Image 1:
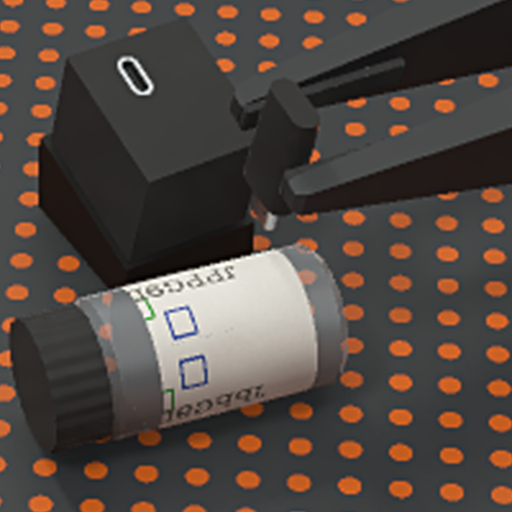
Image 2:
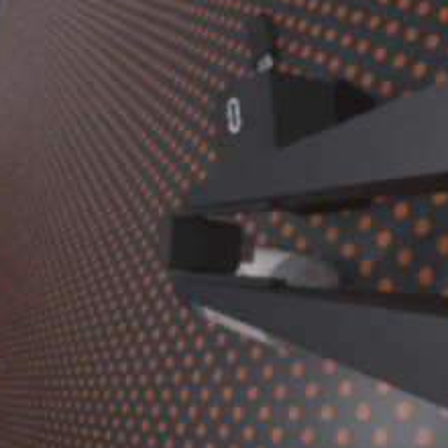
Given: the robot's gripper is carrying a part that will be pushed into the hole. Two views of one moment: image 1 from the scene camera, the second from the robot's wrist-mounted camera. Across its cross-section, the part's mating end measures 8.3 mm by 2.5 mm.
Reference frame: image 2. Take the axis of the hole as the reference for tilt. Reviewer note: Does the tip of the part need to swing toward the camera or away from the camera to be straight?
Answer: The tip needs to swing 4° toward the camera.
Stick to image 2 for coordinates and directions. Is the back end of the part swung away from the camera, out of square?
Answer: No
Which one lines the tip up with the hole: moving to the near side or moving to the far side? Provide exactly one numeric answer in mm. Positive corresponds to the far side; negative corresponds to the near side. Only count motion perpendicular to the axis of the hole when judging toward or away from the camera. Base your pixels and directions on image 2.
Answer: 13.7
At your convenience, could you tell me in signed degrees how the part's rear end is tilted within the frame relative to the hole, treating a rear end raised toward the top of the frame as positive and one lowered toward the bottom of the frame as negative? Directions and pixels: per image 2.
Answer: +6°
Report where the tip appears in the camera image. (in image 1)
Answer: [261, 216]
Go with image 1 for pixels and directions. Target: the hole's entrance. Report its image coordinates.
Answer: [135, 76]
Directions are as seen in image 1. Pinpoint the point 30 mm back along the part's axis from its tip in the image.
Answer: [293, 108]
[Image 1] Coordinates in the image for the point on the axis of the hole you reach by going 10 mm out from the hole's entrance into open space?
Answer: [142, 44]
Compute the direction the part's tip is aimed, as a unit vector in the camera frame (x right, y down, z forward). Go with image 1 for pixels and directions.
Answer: [-0.17, 0.59, 0.79]
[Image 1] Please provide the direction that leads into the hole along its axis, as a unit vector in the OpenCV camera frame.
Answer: [-0.14, 0.49, 0.86]
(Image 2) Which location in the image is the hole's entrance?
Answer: [234, 115]
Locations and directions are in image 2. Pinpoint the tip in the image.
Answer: [252, 251]
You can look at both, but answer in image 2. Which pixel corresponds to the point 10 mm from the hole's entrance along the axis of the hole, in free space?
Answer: [207, 111]
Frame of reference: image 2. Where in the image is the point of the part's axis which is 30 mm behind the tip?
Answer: [168, 240]
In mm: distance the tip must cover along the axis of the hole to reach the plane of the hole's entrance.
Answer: 0.6 mm
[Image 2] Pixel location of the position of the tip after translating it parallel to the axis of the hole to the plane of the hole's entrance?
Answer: [253, 251]
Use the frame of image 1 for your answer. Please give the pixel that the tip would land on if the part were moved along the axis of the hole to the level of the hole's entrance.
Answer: [261, 217]
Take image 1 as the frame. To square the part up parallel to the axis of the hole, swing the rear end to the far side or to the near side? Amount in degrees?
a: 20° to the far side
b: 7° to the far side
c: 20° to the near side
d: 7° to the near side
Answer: d
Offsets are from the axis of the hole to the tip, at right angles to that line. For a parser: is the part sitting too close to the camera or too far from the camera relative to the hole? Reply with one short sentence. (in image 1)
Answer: It is too close to the camera.
